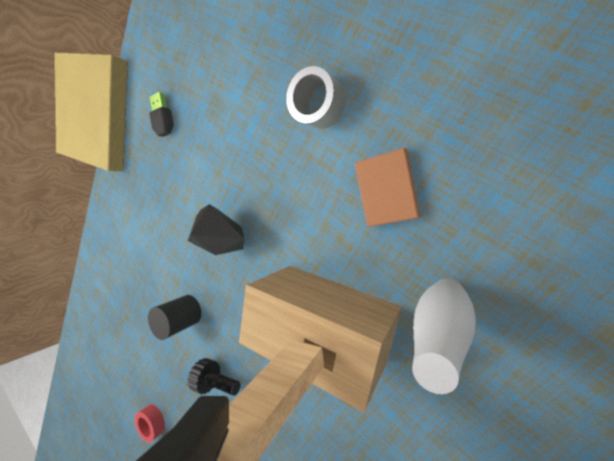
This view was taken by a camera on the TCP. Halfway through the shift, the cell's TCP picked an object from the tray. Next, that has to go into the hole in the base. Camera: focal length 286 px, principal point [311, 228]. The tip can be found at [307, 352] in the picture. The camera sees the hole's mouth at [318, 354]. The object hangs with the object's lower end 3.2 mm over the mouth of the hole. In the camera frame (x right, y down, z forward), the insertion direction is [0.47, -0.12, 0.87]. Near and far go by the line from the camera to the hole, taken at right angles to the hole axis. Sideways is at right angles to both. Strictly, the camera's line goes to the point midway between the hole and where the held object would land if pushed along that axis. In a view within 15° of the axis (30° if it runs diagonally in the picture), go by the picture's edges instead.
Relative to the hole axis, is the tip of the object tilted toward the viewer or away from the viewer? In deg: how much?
7 deg toward
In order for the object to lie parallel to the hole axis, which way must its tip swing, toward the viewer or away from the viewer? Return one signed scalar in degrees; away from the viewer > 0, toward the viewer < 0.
7
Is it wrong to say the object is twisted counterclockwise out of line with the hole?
No
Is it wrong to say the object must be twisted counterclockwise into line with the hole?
Yes
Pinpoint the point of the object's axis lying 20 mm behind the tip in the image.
[282, 383]
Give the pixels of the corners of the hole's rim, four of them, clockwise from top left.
[304, 337], [336, 353], [332, 372], [301, 356]
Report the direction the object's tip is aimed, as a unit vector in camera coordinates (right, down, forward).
[0.49, -0.25, 0.83]
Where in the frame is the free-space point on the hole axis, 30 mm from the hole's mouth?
[281, 395]
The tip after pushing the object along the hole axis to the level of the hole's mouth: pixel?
[310, 349]
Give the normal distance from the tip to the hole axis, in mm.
4.4
